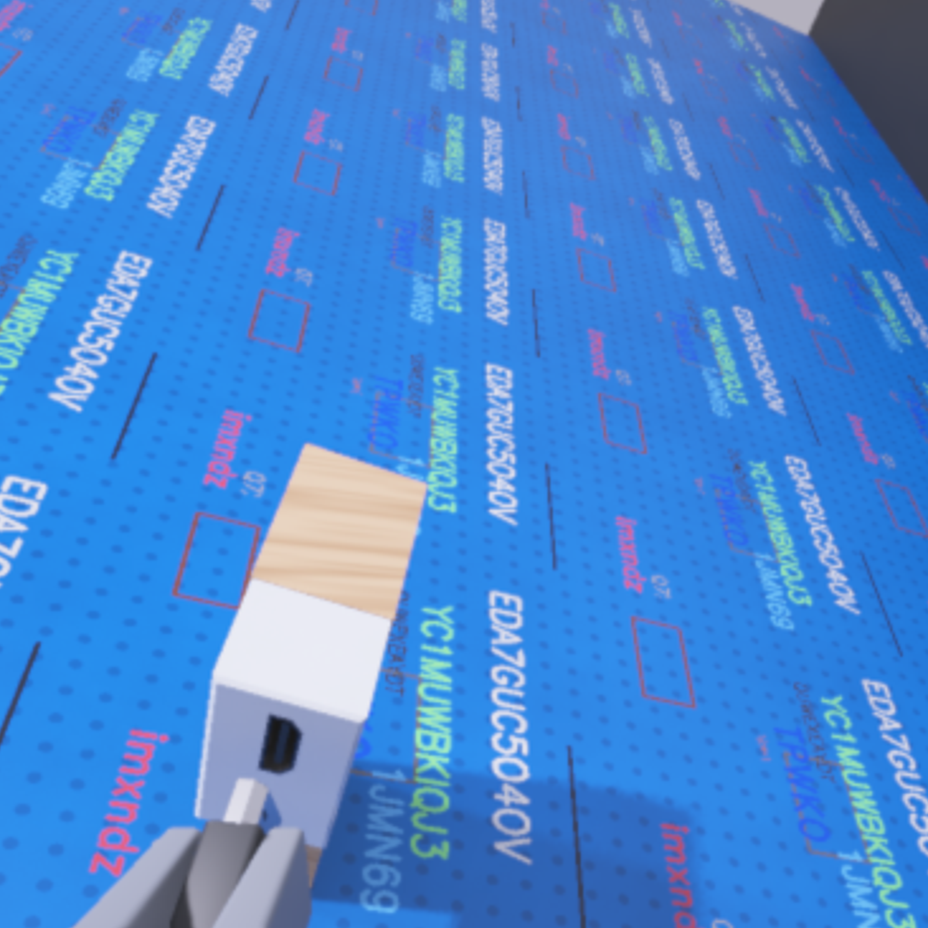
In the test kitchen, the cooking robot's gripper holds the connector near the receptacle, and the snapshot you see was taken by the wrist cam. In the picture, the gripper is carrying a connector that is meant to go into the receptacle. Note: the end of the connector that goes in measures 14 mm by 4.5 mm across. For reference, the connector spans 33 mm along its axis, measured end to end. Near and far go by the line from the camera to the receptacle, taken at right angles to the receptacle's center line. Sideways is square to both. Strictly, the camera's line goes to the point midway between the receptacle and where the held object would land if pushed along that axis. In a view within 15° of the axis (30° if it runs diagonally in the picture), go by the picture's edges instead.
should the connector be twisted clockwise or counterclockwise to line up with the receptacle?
clockwise
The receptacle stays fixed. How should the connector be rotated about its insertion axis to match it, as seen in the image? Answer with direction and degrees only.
clockwise 19 degrees
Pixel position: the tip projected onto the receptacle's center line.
(262, 801)
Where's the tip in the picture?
(262, 801)
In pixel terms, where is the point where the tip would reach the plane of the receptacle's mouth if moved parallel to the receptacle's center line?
(280, 746)
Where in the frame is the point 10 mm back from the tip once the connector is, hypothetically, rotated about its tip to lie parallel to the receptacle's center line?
(247, 849)
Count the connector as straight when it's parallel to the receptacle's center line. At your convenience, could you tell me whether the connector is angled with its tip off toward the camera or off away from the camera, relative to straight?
Toward
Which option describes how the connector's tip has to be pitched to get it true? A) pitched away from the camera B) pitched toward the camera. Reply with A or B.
A
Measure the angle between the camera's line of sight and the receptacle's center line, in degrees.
51
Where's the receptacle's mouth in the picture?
(280, 746)
